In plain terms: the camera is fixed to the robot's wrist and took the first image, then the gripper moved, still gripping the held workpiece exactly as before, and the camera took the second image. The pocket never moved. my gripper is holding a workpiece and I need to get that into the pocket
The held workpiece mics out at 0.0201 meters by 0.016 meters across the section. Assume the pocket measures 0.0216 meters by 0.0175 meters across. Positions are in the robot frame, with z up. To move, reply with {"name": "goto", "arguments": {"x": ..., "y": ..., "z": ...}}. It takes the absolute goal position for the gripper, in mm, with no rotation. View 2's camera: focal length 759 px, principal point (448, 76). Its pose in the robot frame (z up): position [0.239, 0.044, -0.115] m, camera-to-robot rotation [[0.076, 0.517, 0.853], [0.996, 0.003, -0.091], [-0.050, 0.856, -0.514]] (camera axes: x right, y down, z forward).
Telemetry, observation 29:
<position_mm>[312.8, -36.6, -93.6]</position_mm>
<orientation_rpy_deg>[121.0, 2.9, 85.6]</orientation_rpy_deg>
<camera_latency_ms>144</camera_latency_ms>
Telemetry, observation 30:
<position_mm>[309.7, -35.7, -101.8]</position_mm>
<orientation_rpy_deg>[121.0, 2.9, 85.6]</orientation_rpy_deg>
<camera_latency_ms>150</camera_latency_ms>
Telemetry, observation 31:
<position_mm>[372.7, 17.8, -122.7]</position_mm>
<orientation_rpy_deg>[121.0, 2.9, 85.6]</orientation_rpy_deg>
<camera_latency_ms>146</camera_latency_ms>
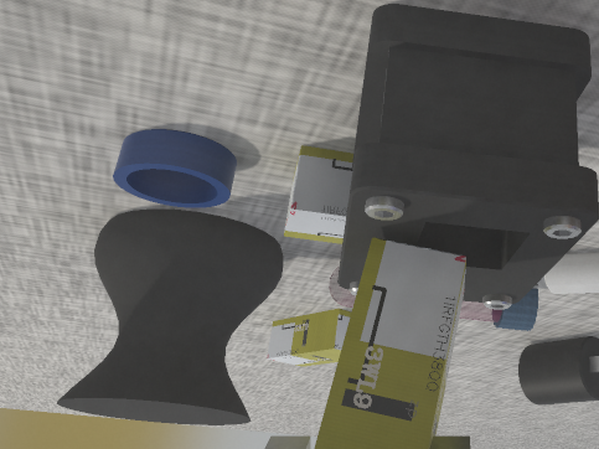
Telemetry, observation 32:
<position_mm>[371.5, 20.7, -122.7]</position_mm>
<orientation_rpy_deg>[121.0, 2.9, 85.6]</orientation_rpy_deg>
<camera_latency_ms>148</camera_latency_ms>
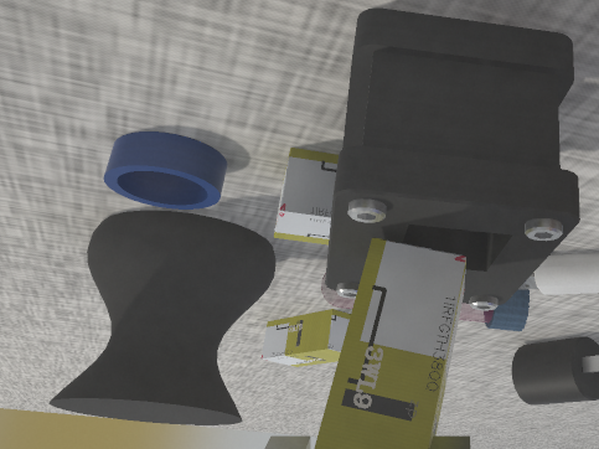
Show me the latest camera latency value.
148 ms
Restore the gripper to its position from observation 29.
{"name": "goto", "arguments": {"x": 312.8, "y": -36.6, "z": -93.6}}
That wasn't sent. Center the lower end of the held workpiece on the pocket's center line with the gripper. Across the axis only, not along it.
{"name": "goto", "arguments": {"x": 371.4, "y": 25.8, "z": -122.7}}
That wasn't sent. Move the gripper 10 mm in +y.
{"name": "goto", "arguments": {"x": 371.5, "y": 30.7, "z": -122.7}}
